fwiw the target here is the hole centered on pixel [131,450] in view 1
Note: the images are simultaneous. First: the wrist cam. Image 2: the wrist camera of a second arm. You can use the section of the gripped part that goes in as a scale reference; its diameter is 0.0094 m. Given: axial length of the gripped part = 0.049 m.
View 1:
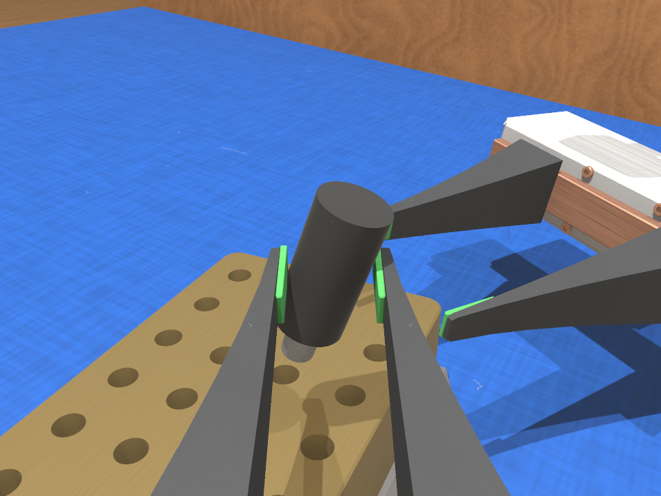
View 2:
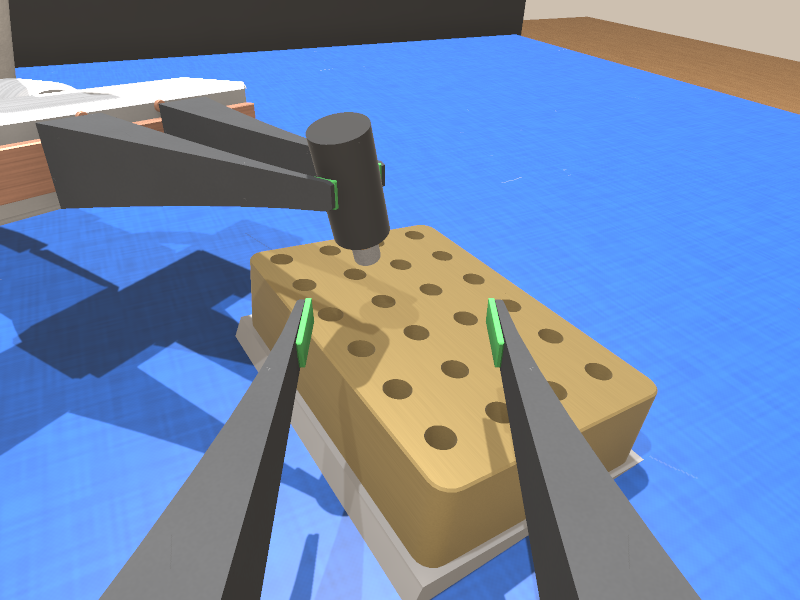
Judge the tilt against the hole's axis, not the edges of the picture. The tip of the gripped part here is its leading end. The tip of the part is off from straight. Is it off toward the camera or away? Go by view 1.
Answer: away

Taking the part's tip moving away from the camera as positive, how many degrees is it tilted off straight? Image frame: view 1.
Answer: 10°

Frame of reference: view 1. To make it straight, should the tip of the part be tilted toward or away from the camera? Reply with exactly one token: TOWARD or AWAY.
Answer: TOWARD

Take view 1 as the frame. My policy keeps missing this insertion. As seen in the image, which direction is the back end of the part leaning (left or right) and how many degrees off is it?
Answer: Right, 16 degrees

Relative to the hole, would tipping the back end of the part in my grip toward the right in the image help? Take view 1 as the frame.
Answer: No

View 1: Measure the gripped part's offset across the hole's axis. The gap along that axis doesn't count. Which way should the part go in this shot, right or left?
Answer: It should go left.

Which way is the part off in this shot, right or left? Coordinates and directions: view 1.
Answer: It's off to the right.
